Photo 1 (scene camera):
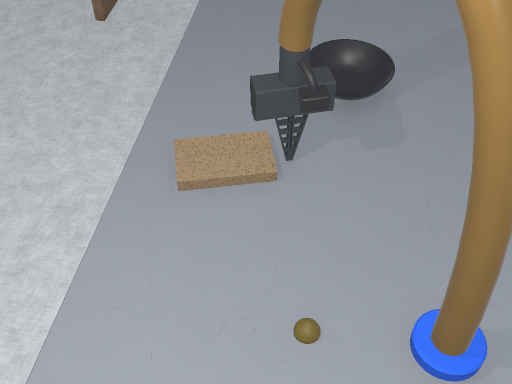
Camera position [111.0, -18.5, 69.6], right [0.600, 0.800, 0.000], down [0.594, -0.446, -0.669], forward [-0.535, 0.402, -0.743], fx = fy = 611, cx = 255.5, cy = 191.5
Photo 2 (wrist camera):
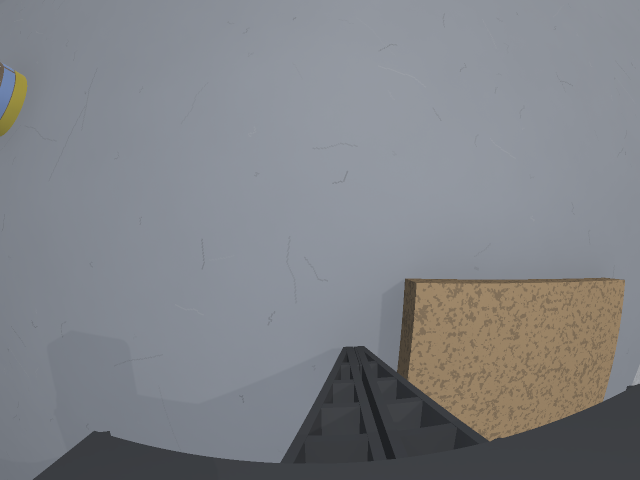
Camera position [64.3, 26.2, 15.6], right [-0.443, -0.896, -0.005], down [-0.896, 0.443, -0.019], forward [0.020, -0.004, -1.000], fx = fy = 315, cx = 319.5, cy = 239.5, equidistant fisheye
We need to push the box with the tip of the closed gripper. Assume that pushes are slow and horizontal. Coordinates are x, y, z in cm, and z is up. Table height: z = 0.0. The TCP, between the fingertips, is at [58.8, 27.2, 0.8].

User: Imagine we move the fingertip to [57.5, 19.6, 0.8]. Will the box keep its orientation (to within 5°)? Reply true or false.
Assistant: false
